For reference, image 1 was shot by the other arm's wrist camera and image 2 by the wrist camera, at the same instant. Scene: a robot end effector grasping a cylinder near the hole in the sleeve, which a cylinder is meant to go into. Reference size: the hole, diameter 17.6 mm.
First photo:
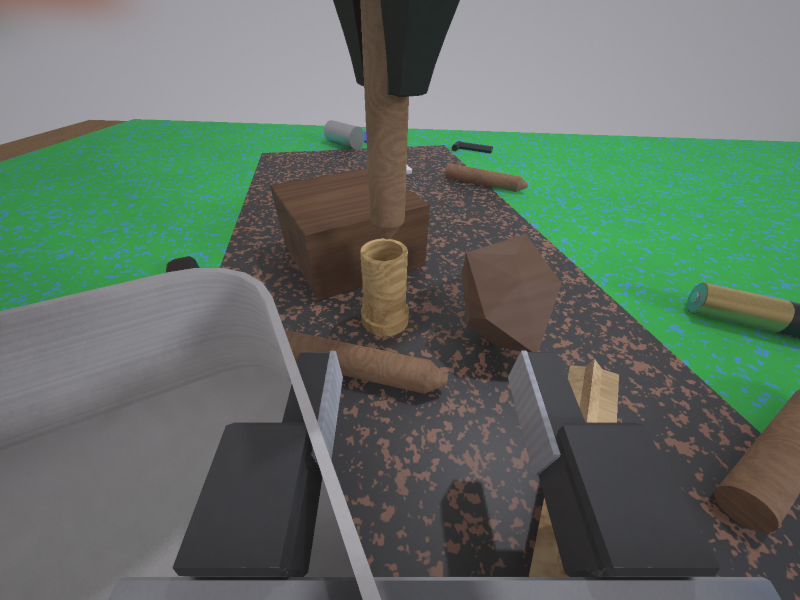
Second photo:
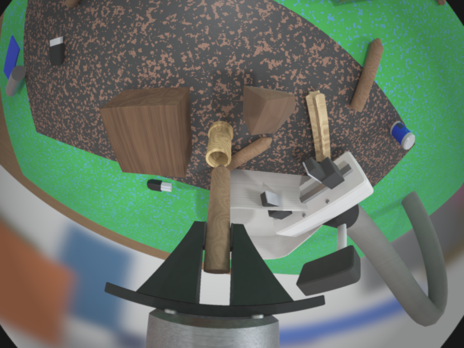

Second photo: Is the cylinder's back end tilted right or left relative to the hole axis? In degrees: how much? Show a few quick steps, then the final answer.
Tip at [221, 165]
50 mm back along its center line: [218, 219]
If it were straight, that would be at [217, 219]
The difference has a component of 0.8 px right
At about 1.56 px/mm, that's 0.8 / 1.56 = 0.5 mm
Its back end leans asin(0.5 / 50) = 1° that way, so its tip points left
So: Right, 1°

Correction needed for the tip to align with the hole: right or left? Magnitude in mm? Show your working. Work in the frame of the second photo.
Tip at [221, 165], hole at [218, 159]
Gap along the axis ≈ 8.3 mm
Pushed straight in, it lands at [221, 159]
Its miss has a component of 3.6 px right
Scale that way ≈ 1.16 px/mm
Offset = 3.6 / 1.16 = 3.1 mm
So: Left, 3.1 mm
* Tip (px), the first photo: [387, 237]
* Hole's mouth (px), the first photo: [384, 250]
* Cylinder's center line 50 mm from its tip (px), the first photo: [386, 107]
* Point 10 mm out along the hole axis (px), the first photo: [383, 231]
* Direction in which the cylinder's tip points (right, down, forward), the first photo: [-0.02, 0.75, 0.66]
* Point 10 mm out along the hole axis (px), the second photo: [217, 167]
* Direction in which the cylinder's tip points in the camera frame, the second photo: [0.00, -0.71, 0.71]
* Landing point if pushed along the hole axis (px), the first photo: [387, 253]

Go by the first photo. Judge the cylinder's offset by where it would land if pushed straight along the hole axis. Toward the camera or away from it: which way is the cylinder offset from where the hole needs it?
Toward

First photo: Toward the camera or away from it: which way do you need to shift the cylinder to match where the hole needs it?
Away
